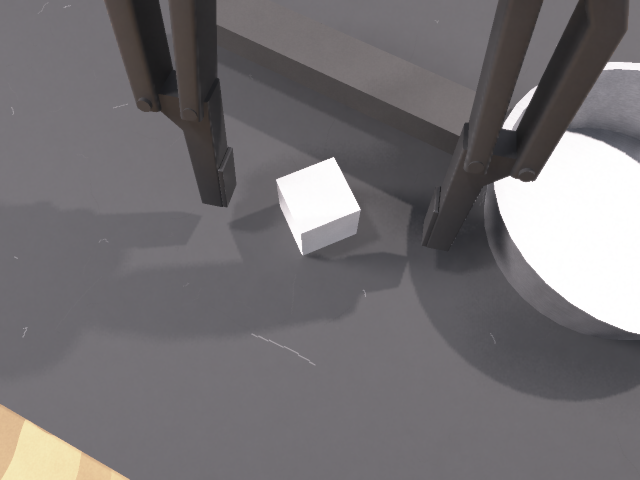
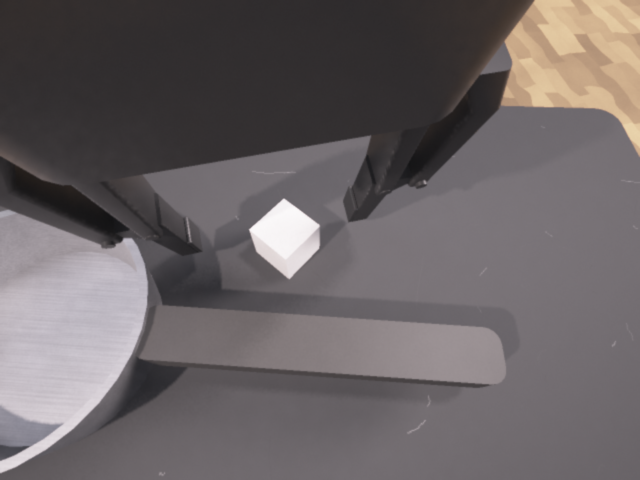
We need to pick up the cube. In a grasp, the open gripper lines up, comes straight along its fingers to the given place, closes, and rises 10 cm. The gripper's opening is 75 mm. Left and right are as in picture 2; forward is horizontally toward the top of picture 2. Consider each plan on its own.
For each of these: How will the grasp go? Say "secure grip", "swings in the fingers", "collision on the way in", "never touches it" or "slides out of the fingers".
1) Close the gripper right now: secure grip
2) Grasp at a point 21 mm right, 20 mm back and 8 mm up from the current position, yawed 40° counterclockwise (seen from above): collision on the way in
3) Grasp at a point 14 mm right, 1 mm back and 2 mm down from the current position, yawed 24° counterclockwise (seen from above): secure grip
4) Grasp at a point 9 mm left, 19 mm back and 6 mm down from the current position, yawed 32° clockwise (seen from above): slides out of the fingers
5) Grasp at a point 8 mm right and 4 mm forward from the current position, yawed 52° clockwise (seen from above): secure grip
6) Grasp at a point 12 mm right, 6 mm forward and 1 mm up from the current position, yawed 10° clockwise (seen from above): slides out of the fingers
